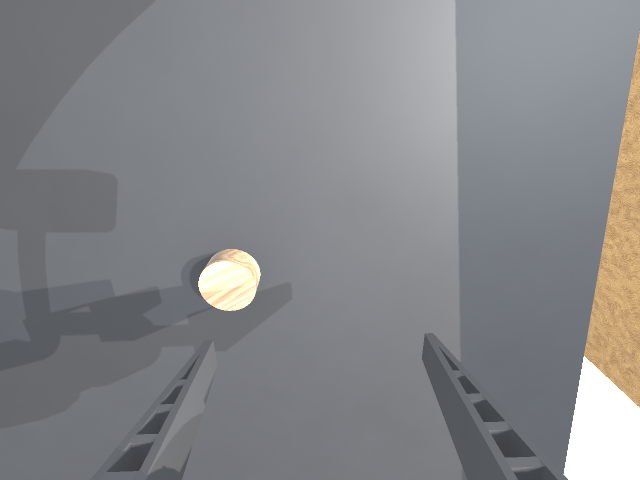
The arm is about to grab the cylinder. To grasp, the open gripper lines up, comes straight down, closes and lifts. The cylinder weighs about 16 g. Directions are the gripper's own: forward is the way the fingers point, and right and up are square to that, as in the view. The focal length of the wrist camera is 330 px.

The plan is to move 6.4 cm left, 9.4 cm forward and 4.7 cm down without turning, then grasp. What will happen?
The fingers miss it, and close on air.

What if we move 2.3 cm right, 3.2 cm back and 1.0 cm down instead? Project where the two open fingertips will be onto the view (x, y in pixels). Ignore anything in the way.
(257, 431) and (506, 422)

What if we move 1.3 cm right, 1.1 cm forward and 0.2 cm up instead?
(248, 333) and (443, 326)
